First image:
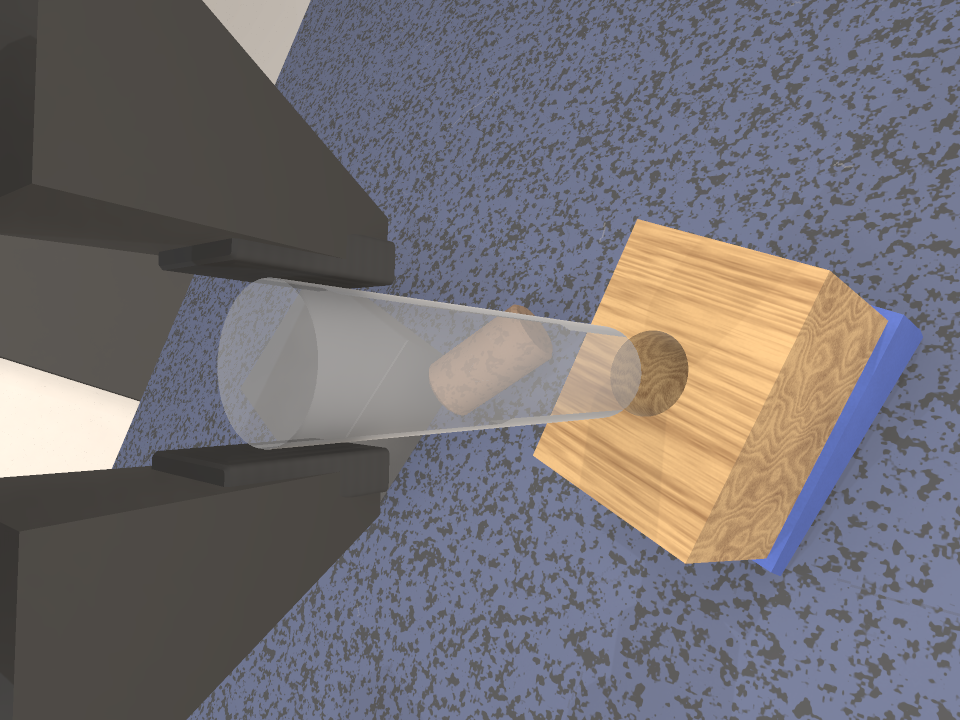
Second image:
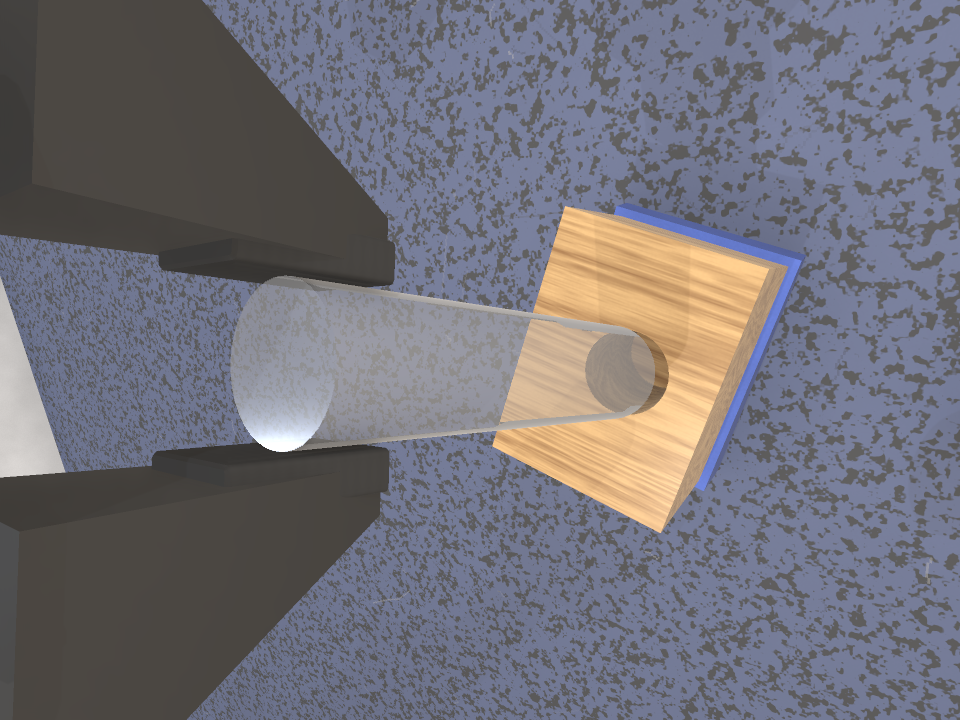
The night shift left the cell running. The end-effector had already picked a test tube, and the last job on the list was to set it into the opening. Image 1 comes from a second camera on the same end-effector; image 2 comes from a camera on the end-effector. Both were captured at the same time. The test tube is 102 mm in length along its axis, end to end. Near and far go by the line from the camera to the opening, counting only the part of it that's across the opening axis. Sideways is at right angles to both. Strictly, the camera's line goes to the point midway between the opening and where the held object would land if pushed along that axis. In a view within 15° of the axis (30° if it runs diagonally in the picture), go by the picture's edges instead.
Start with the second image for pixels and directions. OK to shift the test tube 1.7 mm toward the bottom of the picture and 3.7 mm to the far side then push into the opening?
Not yet. Tilt the test tube's rear end 12° toward the bottom of the picture and 3° to the near side, pivoting on its tip. Then make that move, and push it straight in.
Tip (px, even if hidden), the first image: (599, 371)
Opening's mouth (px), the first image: (647, 373)
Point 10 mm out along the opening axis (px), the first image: (628, 366)
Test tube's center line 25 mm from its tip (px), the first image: (550, 370)
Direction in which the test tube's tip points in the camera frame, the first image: [0.61, 0.03, 0.79]
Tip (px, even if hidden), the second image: (612, 372)
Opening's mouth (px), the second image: (625, 372)
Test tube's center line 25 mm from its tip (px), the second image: (563, 370)
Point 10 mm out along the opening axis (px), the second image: (614, 378)
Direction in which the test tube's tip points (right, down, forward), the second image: [0.61, 0.03, 0.79]
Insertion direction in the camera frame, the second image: [0.50, -0.13, 0.85]
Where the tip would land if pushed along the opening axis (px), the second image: (634, 362)
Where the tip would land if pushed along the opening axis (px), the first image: (638, 383)
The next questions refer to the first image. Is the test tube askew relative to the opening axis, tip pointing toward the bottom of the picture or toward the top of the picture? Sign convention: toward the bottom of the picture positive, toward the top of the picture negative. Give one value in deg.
-7
